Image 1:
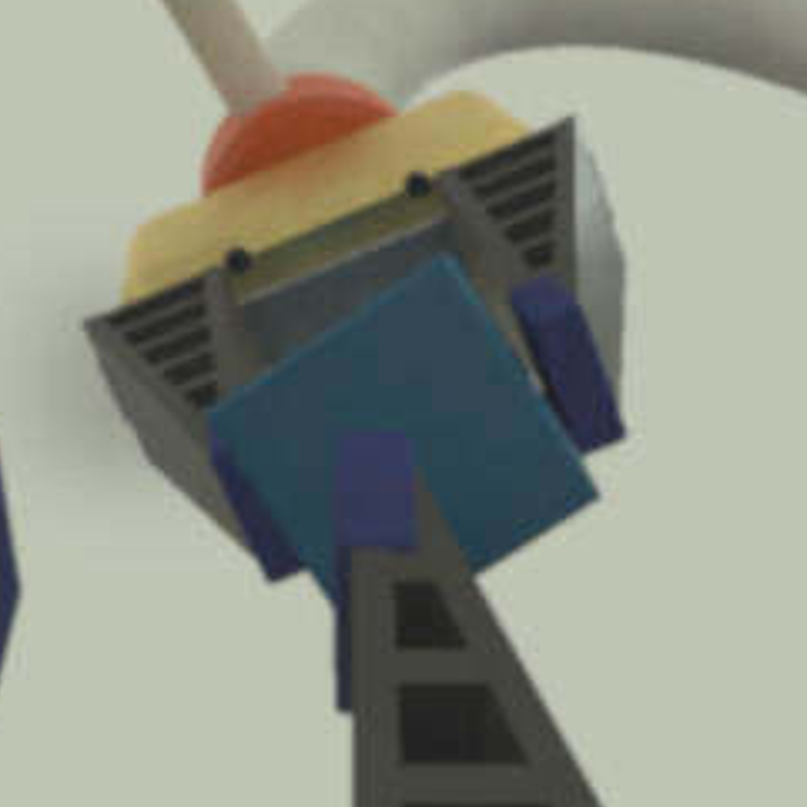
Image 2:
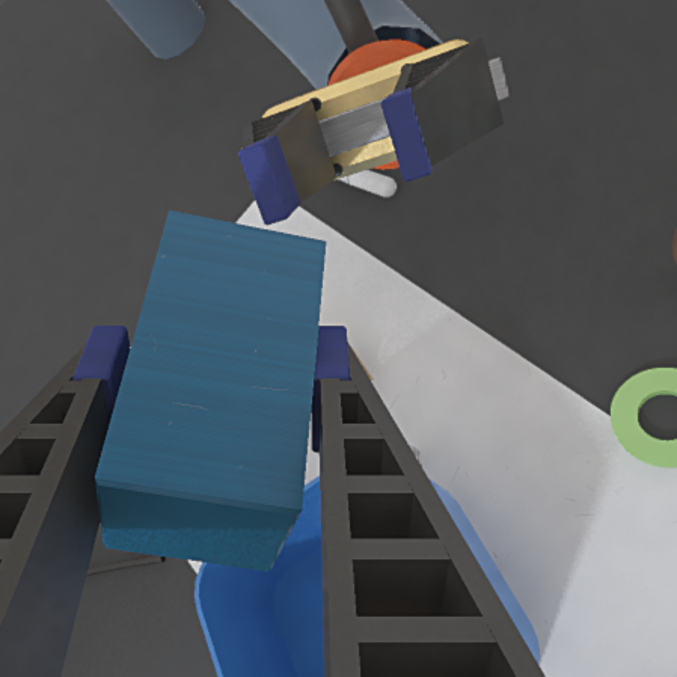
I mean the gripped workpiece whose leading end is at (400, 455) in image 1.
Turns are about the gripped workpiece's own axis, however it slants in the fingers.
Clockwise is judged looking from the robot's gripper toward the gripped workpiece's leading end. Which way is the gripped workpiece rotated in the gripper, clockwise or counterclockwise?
Clockwise
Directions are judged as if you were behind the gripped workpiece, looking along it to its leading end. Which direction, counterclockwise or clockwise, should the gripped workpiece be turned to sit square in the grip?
Counterclockwise
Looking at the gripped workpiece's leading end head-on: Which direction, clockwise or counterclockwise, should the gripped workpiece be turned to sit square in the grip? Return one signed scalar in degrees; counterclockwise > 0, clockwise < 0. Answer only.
-11
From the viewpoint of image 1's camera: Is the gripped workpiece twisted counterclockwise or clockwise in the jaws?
Counterclockwise
